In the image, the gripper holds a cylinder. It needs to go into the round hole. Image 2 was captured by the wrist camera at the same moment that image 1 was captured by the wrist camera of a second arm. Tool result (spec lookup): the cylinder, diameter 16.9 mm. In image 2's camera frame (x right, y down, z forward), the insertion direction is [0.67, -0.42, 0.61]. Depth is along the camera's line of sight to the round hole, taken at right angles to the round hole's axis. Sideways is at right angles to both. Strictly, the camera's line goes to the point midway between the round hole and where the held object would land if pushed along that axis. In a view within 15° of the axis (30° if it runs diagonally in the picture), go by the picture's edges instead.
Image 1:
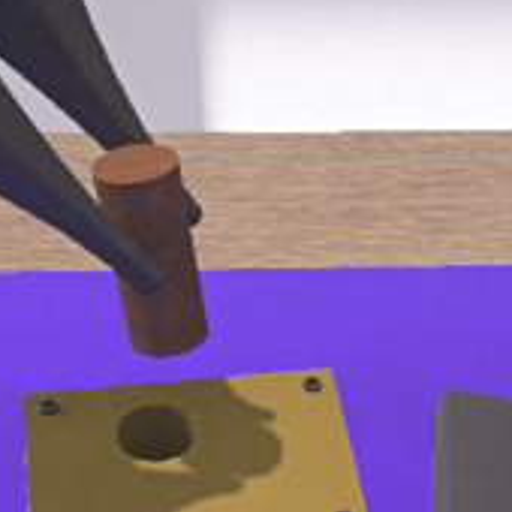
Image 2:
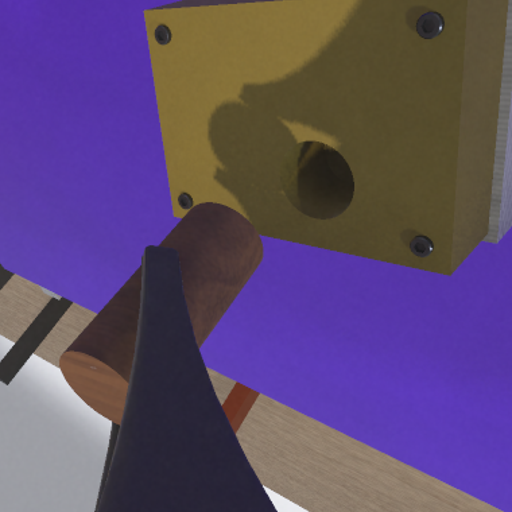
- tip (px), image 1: [169, 335]
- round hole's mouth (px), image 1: [155, 432]
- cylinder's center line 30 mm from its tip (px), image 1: [143, 207]
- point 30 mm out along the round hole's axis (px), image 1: [149, 335]
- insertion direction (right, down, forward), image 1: [-0.10, 0.64, 0.77]
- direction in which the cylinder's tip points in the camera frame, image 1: [0.06, 0.77, 0.64]
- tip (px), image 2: [223, 238]
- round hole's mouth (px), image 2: [315, 180]
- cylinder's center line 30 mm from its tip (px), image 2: [136, 347]
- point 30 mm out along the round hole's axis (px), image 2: [230, 237]
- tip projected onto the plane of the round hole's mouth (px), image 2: [298, 189]
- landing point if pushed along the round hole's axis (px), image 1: [173, 423]
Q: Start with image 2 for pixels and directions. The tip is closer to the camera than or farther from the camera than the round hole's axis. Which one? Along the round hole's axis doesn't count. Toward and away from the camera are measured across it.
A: farther
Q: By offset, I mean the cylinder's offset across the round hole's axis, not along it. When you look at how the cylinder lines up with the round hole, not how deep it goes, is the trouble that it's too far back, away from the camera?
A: Yes
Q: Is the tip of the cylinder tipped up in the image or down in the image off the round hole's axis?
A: up
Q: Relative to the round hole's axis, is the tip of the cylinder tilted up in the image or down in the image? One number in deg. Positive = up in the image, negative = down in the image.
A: 14
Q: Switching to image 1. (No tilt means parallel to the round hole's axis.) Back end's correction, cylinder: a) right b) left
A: a
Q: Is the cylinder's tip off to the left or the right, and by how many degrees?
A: The right, 7°
